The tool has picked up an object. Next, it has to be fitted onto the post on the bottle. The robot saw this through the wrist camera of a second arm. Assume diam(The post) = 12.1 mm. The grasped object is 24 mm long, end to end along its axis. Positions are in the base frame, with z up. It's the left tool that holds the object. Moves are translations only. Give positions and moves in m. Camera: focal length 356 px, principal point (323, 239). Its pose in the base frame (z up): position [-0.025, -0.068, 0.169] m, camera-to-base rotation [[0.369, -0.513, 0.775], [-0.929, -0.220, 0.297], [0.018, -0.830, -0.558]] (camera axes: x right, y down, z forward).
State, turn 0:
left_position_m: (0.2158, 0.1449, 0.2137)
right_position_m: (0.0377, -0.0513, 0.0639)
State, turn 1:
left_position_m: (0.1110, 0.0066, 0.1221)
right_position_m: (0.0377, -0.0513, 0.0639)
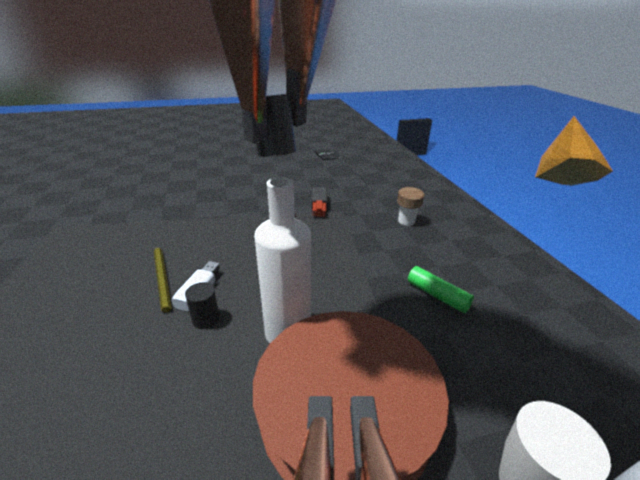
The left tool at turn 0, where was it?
(0.2158, 0.1449, 0.2137)
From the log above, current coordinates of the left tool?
(0.1110, 0.0066, 0.1221)
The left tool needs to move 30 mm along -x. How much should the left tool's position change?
(-0.0300, 0.0000, 0.0000)
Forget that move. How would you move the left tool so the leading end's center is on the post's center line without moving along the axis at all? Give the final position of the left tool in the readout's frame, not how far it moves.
(0.1098, 0.0052, 0.1221)
